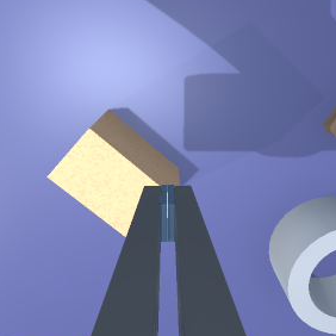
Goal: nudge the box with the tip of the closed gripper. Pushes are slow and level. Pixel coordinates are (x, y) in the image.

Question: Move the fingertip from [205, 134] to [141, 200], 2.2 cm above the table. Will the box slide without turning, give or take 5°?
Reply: No.
